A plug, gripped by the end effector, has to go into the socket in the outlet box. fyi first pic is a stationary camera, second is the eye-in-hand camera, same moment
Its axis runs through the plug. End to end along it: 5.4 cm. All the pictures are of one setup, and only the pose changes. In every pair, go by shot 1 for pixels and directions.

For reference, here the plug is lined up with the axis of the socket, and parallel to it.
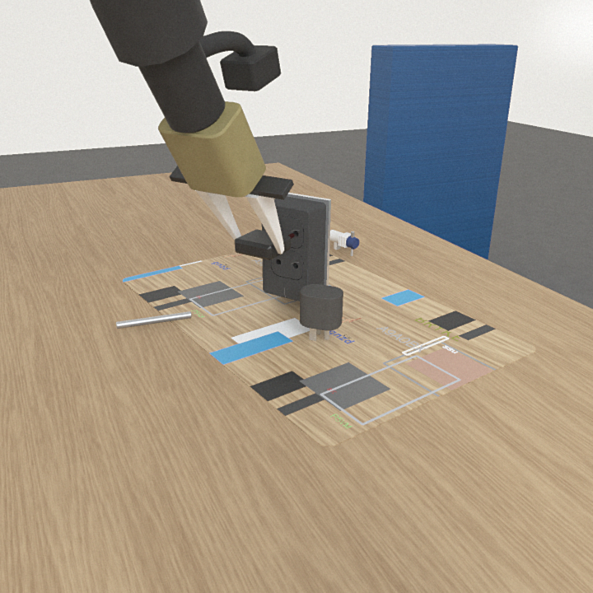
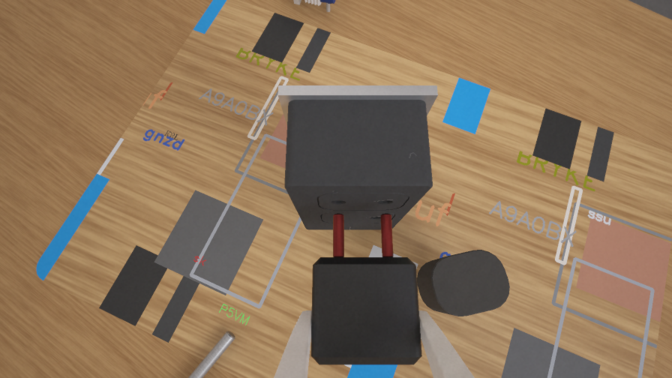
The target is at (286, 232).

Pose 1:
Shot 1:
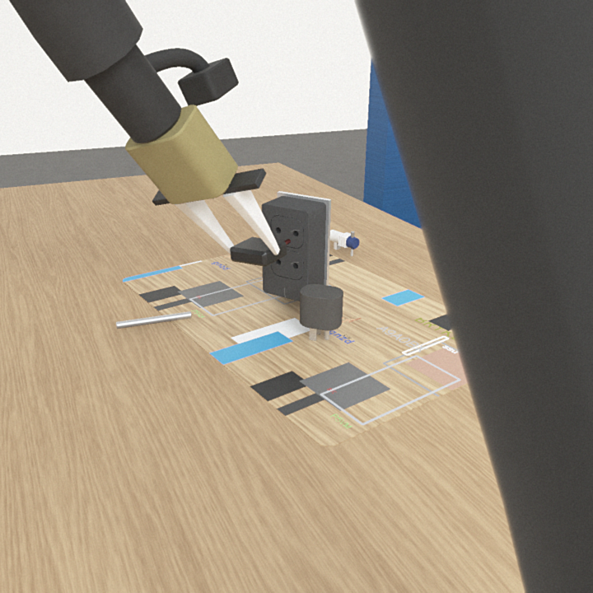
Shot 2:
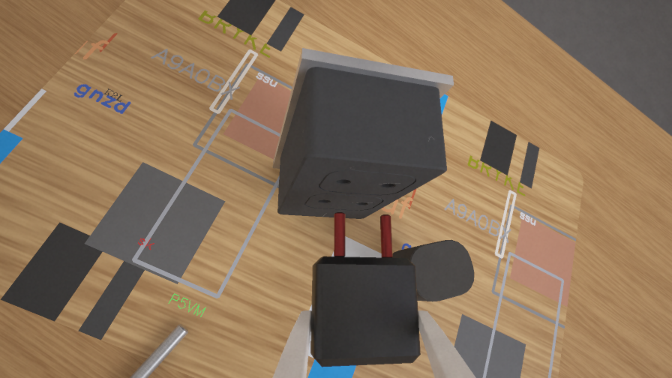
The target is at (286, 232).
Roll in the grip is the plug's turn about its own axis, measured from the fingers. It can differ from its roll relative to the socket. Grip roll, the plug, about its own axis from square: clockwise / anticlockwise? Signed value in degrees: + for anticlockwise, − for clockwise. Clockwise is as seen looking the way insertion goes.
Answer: -12

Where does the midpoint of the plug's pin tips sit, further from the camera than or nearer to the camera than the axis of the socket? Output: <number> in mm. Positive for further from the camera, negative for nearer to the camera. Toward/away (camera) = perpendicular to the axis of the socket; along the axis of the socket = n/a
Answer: 2

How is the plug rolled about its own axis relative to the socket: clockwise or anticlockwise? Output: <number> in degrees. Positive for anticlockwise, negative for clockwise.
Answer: 4

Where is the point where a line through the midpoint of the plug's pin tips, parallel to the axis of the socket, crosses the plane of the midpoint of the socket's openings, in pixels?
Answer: (286, 236)

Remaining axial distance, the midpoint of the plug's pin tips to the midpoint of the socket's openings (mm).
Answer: 11 mm

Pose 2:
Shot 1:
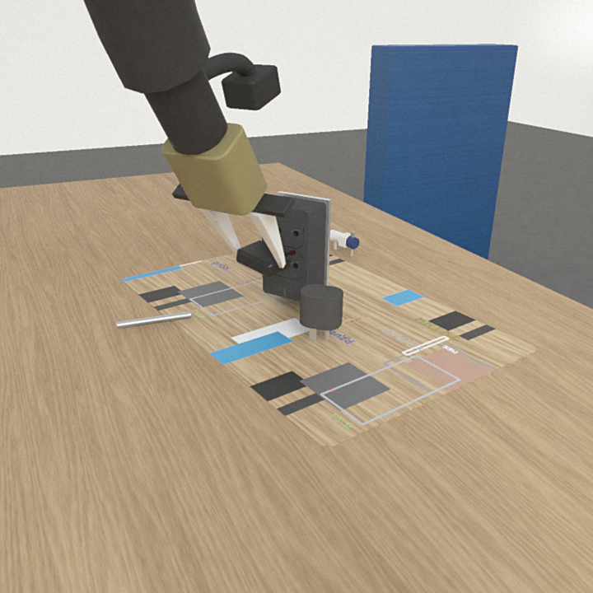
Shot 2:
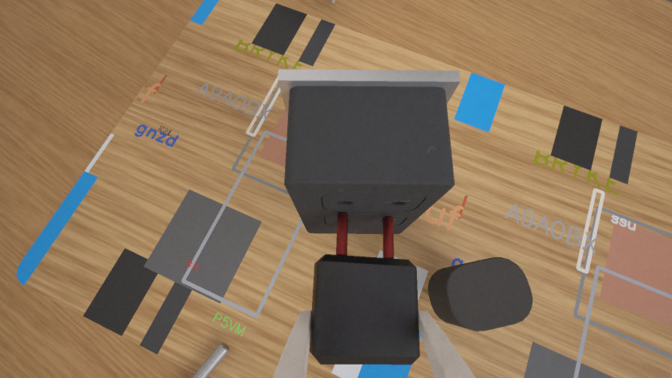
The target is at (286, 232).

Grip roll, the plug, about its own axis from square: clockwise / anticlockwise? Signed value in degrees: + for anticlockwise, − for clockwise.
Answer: -12

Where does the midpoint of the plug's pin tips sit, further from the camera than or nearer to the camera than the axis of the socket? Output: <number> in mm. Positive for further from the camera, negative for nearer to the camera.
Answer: 9

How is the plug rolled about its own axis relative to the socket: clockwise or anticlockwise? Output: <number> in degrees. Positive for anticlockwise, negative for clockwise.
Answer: -12

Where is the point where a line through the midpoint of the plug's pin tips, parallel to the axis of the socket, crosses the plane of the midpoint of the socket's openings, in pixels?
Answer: (286, 247)

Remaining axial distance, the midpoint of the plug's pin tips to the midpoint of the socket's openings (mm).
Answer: 1 mm

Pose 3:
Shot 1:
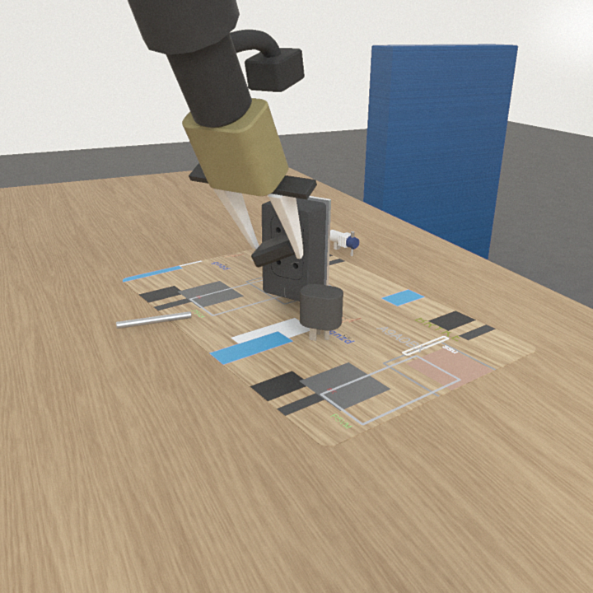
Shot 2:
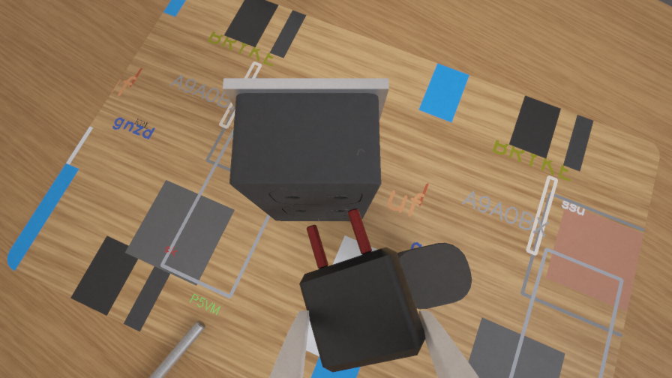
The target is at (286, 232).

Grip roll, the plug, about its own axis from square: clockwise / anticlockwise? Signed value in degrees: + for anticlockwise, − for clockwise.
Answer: 25

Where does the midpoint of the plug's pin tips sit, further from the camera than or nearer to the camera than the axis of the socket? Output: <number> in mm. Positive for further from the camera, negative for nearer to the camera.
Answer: -5

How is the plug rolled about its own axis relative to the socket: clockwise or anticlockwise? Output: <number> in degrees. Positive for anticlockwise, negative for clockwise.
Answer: 25

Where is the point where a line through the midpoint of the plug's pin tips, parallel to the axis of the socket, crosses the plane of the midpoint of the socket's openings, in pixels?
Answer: (292, 233)

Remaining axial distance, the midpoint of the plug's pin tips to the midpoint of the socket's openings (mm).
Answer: 8 mm

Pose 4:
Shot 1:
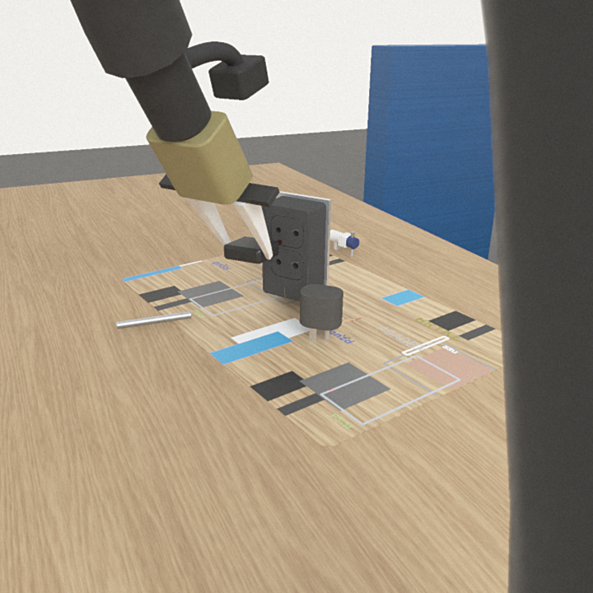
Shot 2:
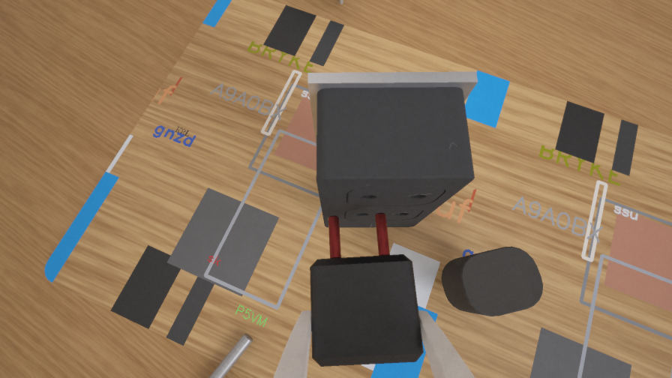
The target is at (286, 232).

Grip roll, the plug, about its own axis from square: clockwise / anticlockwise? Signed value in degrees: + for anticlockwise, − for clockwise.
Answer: 3

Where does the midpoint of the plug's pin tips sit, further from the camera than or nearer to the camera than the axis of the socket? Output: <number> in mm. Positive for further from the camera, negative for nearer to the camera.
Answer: 16

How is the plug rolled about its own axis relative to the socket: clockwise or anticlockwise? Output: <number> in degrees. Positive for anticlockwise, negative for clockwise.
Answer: 2

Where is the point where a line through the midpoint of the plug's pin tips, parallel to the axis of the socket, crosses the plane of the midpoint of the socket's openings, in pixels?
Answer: (274, 238)

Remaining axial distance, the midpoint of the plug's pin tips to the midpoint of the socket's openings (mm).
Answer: 5 mm

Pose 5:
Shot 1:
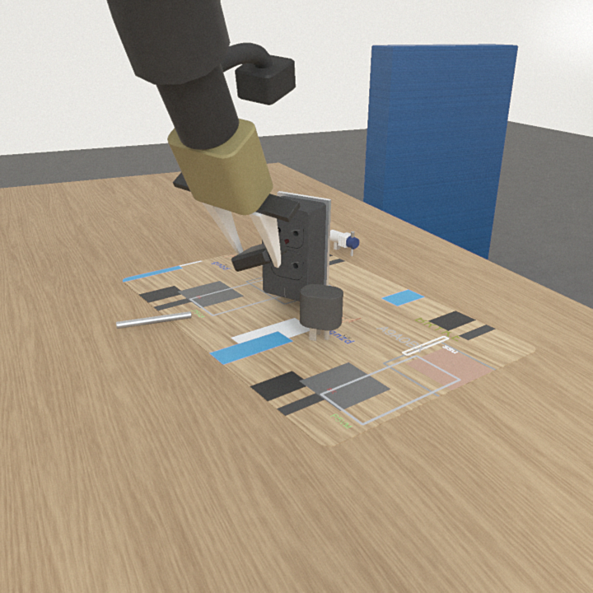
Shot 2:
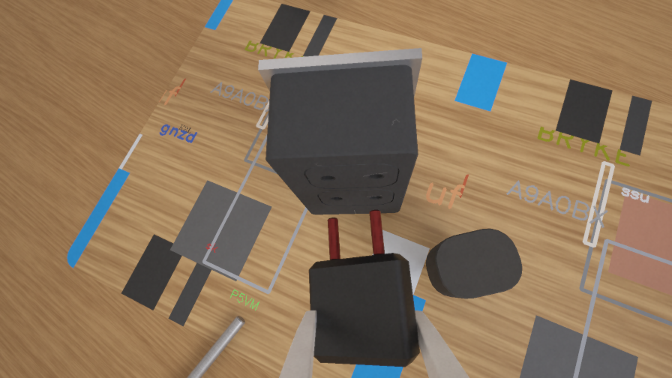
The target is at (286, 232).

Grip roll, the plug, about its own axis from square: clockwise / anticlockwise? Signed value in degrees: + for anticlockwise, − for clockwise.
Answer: 30

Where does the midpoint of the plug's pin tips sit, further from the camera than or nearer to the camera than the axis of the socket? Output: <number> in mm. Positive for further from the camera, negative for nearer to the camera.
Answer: 4

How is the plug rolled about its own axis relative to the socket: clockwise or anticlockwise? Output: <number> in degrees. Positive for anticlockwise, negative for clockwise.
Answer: 23

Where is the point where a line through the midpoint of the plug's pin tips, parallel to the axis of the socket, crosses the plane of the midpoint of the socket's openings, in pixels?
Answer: (286, 239)

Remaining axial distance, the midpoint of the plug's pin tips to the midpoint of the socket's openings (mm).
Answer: 13 mm
